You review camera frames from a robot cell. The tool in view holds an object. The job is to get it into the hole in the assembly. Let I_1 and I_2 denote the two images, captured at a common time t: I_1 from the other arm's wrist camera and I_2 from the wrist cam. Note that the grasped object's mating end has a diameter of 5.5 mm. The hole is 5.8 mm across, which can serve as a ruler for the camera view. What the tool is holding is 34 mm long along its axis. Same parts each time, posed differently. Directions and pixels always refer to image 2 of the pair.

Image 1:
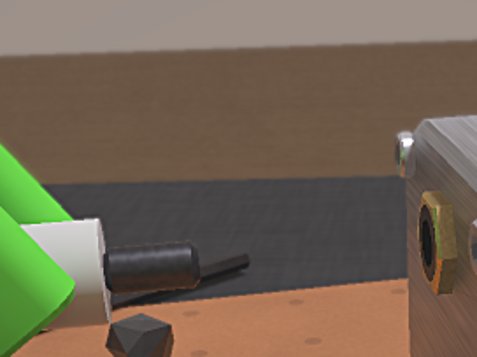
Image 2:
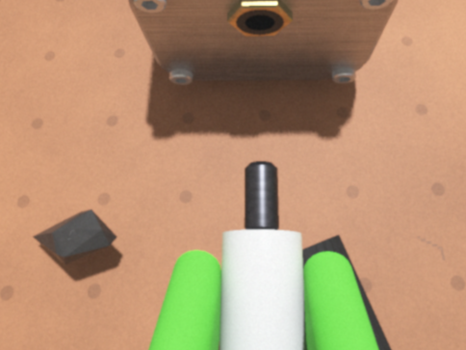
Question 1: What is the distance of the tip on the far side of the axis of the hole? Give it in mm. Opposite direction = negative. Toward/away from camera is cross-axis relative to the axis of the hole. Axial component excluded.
0.0
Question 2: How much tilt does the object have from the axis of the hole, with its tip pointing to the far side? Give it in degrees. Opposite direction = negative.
0
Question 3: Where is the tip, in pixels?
(261, 163)
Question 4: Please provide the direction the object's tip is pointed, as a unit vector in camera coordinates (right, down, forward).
[0.01, -0.91, 0.42]

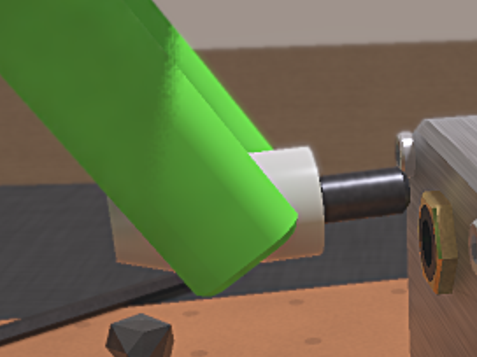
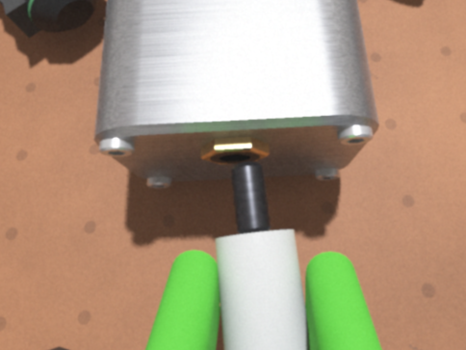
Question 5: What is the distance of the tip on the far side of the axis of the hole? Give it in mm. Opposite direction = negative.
-7.6
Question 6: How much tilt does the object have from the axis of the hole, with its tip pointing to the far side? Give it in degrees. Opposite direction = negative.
-1
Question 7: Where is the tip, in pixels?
(246, 164)
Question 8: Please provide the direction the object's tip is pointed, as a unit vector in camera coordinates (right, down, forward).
[-0.11, -0.92, 0.38]

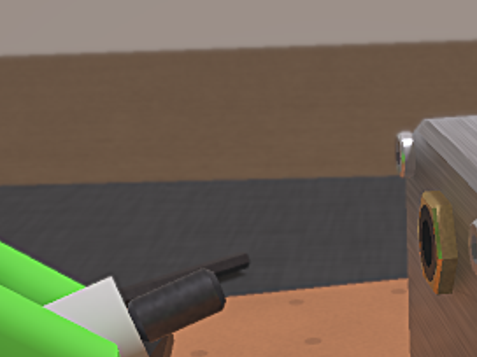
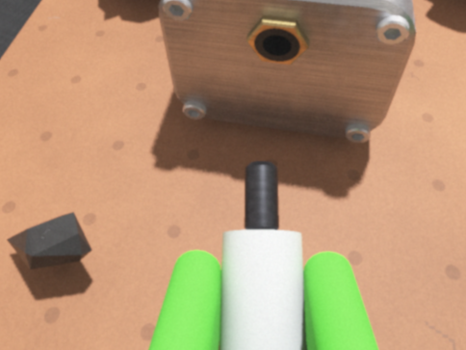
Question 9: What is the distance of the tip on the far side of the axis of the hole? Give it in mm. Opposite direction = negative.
2.8
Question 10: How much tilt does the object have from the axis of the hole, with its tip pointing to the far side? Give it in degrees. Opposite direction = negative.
-16
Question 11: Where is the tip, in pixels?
(261, 163)
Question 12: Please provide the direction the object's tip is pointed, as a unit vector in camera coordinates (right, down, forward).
[0.01, -0.91, 0.42]

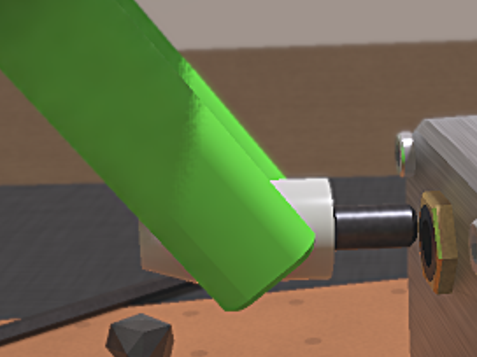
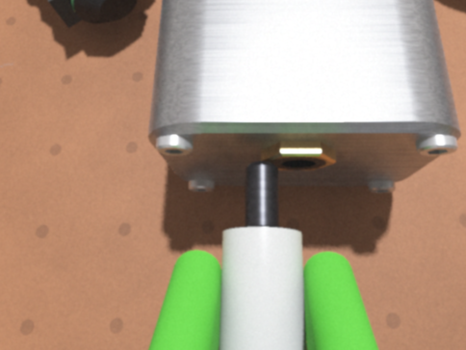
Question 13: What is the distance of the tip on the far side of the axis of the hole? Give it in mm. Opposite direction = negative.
-0.7
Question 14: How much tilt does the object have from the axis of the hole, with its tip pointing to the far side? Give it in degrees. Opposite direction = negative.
3
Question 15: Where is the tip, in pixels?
(261, 164)
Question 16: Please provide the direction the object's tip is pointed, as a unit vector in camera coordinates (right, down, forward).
[0.02, -0.89, 0.46]

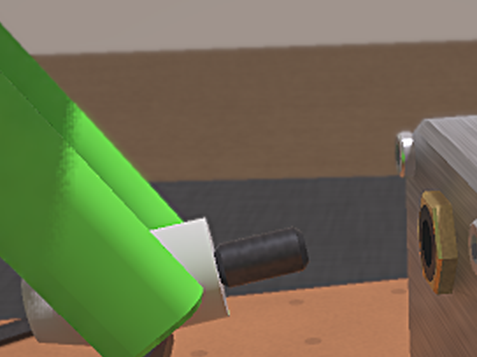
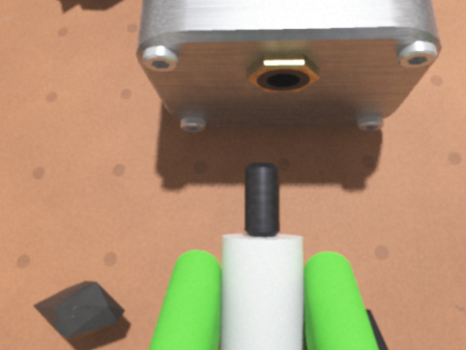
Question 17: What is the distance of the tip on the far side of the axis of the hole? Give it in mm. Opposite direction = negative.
0.3
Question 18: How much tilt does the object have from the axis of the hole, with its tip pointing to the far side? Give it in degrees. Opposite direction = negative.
-9
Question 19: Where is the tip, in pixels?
(261, 163)
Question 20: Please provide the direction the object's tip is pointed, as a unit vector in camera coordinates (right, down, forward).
[0.01, -0.96, 0.28]

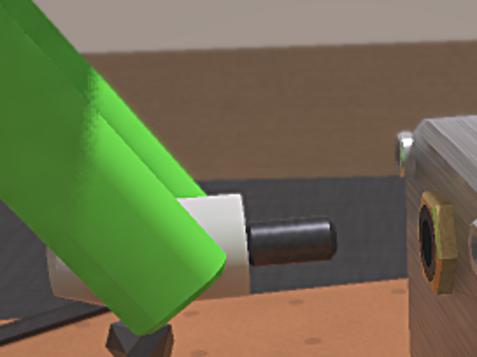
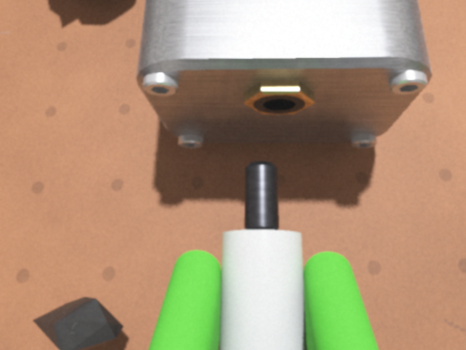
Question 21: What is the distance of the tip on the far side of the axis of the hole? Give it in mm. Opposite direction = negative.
-0.8
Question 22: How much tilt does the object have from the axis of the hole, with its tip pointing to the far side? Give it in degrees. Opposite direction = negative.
0
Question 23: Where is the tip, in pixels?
(261, 163)
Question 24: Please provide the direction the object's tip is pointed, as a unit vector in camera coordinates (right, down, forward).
[0.01, -0.91, 0.42]
